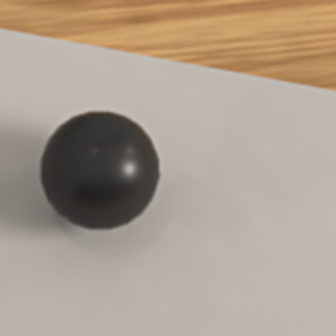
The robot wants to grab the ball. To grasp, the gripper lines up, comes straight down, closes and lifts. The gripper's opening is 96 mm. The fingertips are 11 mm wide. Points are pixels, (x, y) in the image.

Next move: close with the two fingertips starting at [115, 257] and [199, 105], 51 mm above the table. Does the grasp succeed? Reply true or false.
false
